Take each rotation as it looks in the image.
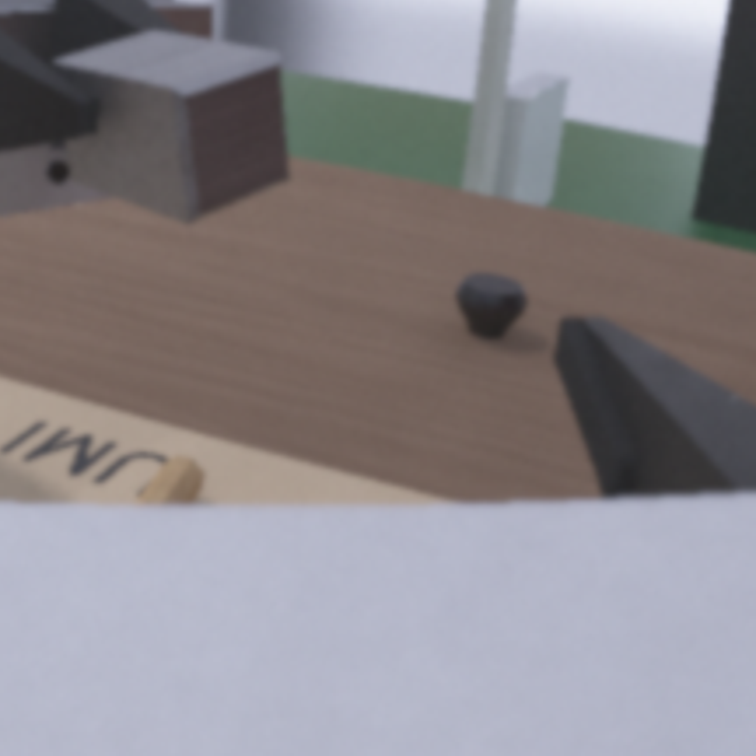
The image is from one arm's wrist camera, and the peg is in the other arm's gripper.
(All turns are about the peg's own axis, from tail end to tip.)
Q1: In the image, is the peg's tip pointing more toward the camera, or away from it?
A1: Toward
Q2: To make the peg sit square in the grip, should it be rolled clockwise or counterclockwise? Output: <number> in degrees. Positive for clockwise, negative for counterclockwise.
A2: 11
